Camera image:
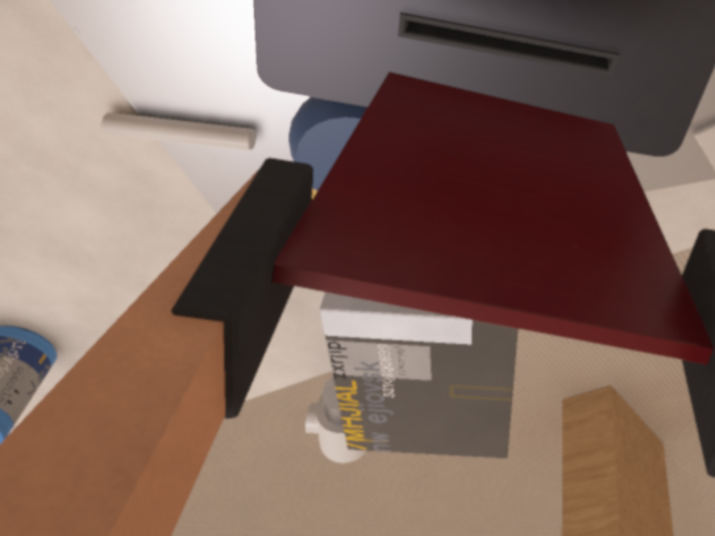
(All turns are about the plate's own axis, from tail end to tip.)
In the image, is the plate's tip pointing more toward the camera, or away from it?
Away
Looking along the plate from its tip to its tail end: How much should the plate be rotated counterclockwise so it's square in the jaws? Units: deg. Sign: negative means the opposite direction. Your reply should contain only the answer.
-3
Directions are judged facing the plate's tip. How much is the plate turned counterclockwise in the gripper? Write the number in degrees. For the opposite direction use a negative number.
3
